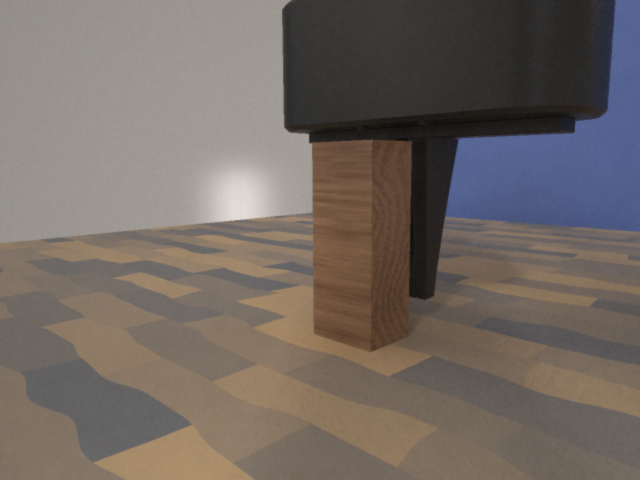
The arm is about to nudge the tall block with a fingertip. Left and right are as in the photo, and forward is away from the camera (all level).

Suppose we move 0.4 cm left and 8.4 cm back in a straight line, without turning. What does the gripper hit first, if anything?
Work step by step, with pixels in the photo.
Path of the gripper's tip: [415, 296] to [450, 359]
Height above the table: 1.0 cm to 1.0 cm
After 2.2 cm, a finger hits the tall block at [386, 142].
Answer: The tall block
